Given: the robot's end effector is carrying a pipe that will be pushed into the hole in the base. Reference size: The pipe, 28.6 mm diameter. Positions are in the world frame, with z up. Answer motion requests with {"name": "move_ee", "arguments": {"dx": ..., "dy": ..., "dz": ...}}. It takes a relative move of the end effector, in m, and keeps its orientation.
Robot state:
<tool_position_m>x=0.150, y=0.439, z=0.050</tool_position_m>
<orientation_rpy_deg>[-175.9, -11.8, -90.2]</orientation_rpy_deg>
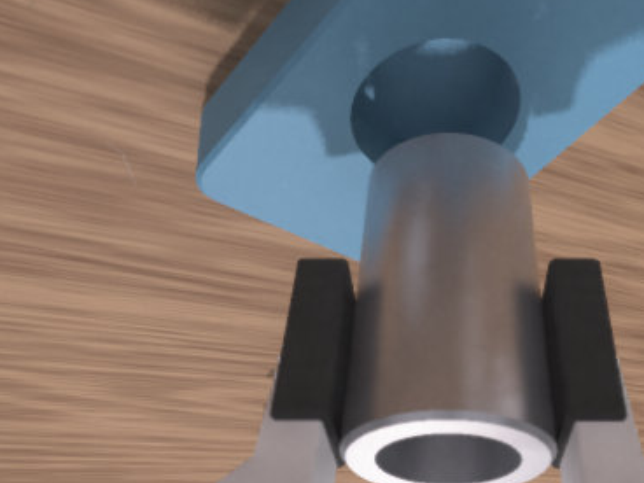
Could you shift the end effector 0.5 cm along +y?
{"name": "move_ee", "arguments": {"dx": 0.000, "dy": 0.005, "dz": 0.000}}

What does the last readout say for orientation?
[-175.9, -11.8, -90.2]

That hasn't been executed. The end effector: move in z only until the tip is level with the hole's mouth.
{"name": "move_ee", "arguments": {"dx": 0.000, "dy": 0.000, "dz": -0.009}}
